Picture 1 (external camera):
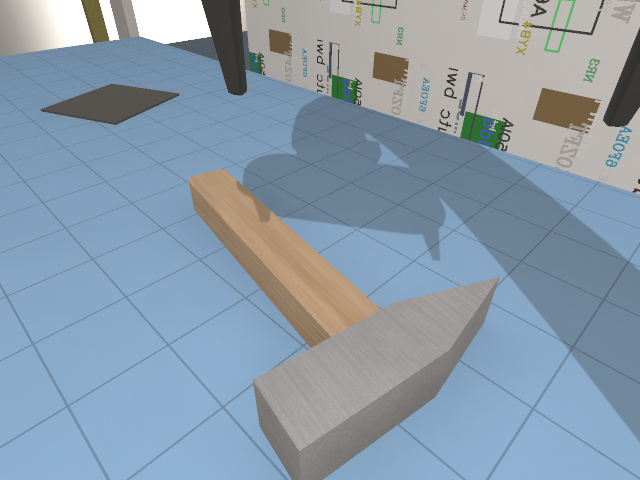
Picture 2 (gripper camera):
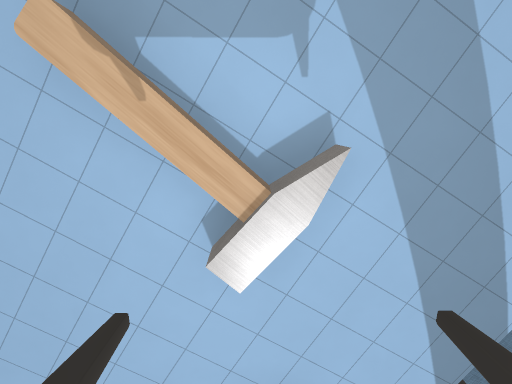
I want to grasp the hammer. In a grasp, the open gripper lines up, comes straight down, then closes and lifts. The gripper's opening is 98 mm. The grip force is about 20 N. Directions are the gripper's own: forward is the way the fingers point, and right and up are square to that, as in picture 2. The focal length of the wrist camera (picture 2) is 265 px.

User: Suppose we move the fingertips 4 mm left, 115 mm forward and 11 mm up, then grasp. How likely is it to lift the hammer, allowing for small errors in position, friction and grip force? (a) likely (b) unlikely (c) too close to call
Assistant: c

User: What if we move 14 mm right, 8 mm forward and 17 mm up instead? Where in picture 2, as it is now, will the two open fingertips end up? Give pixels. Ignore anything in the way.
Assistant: [176, 257] and [469, 255]

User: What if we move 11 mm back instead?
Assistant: [111, 346] and [462, 343]

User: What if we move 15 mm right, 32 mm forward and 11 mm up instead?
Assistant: [195, 241] and [424, 240]
